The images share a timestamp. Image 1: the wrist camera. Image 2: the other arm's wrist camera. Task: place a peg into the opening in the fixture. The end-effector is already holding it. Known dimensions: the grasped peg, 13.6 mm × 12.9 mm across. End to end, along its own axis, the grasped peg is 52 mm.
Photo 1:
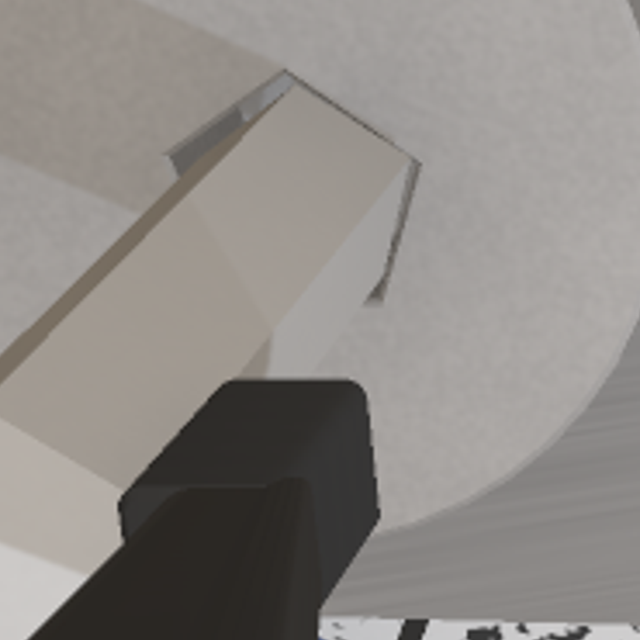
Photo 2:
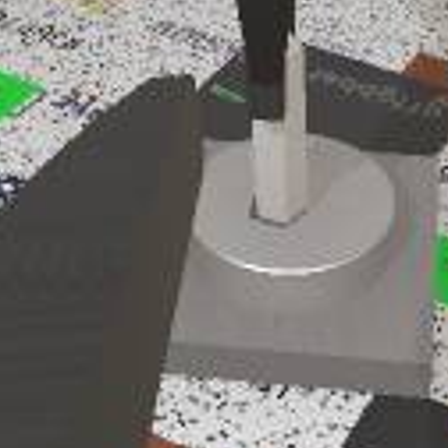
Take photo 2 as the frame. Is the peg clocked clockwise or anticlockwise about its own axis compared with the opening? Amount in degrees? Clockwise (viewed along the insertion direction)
Anticlockwise, 2°
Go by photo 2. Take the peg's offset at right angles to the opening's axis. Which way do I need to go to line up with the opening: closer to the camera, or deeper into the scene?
Deeper into the scene.
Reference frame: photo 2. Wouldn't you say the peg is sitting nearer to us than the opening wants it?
Yes
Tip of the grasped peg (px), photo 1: [308, 191]
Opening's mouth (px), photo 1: [294, 200]
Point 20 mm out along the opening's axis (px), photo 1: [193, 303]
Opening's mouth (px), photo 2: [277, 206]
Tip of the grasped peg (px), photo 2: [281, 205]
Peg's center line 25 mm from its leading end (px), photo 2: [277, 132]
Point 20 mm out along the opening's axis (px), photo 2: [276, 148]
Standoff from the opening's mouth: 1.8 mm
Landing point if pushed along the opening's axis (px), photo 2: [281, 210]
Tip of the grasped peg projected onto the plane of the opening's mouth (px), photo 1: [316, 182]
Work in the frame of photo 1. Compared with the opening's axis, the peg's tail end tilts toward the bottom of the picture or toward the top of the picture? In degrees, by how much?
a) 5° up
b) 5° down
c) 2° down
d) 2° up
c
